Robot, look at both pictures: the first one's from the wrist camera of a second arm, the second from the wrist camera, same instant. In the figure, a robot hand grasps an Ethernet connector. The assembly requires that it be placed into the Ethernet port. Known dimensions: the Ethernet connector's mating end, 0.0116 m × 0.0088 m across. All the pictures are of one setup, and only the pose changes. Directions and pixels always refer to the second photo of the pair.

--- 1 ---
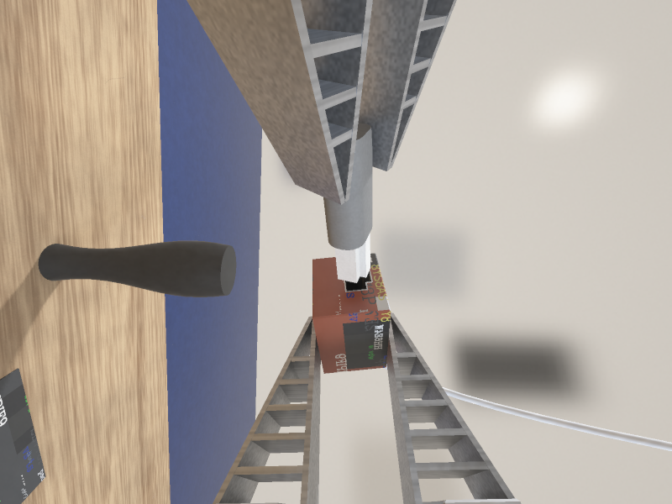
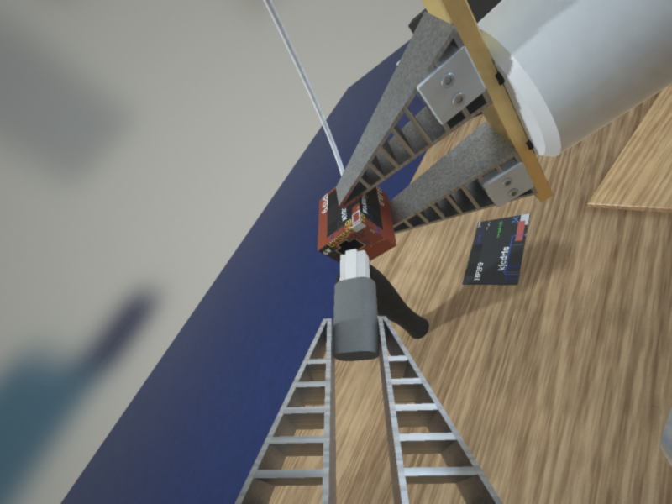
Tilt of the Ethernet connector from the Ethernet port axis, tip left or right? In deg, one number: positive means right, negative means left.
2.4
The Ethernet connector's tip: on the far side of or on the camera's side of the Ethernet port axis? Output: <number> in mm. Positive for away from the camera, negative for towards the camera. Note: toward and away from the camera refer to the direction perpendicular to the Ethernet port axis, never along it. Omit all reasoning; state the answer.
-0.8
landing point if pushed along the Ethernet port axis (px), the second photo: (354, 246)

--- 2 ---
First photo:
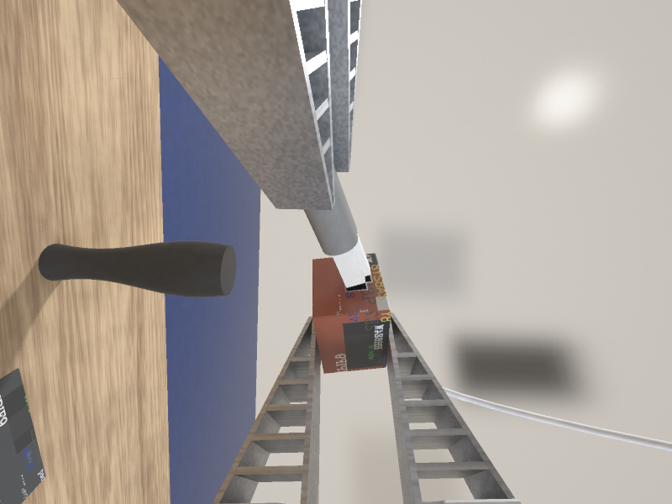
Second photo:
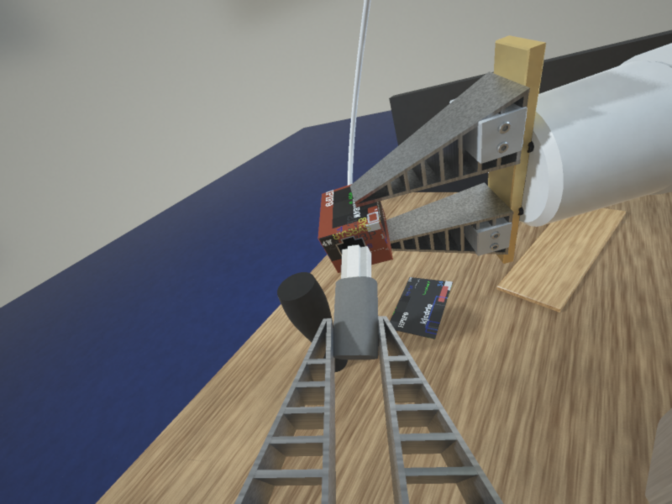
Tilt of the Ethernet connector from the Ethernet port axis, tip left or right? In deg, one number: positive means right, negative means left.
3.3
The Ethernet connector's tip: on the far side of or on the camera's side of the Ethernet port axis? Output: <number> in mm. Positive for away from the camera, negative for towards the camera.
-0.7
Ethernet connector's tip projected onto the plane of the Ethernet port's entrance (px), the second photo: (356, 245)

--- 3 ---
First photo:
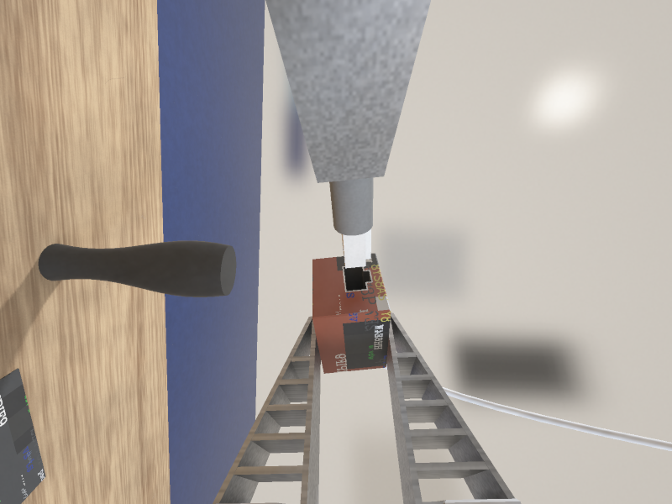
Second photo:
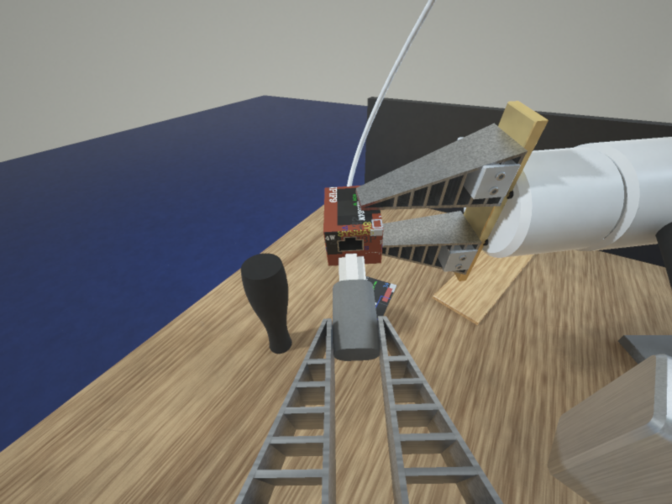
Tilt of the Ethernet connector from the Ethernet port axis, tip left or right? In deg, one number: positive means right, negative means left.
0.0
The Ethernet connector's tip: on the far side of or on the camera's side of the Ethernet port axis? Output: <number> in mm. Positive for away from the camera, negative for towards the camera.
0.0
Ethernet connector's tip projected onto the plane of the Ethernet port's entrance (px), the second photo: (350, 245)

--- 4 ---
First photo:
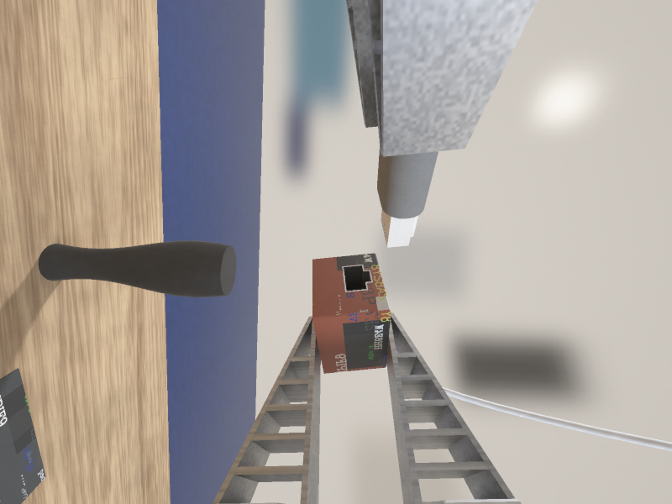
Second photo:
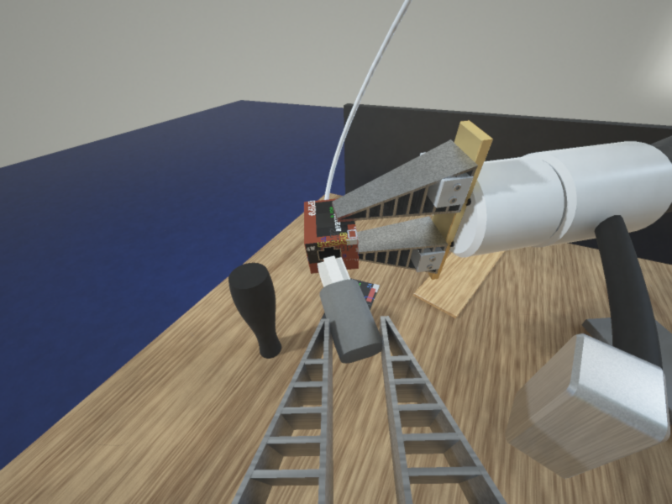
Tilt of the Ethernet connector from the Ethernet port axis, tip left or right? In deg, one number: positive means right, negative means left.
-11.6
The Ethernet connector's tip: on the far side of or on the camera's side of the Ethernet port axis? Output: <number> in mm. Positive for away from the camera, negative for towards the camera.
-13.3
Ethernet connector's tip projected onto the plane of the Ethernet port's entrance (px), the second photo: (327, 237)

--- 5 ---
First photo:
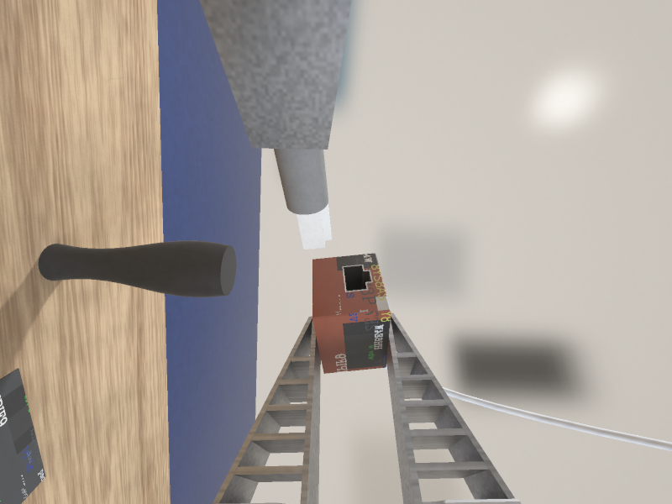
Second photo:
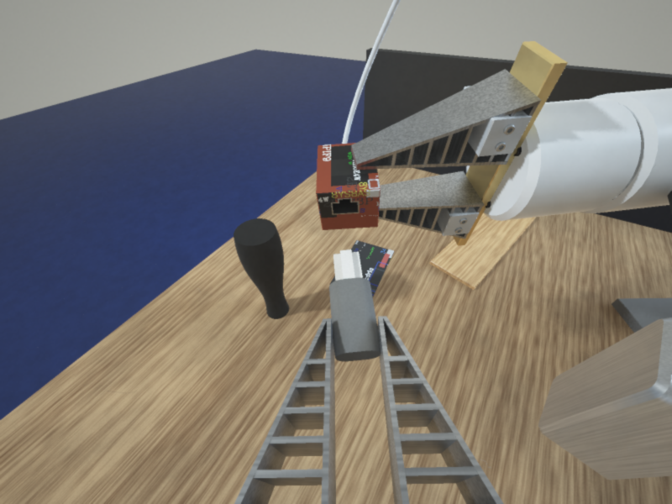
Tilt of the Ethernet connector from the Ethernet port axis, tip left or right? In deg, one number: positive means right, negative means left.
-3.6
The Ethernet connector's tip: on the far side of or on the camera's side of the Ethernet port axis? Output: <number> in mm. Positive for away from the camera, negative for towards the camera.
12.2
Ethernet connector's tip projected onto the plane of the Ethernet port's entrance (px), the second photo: (344, 225)
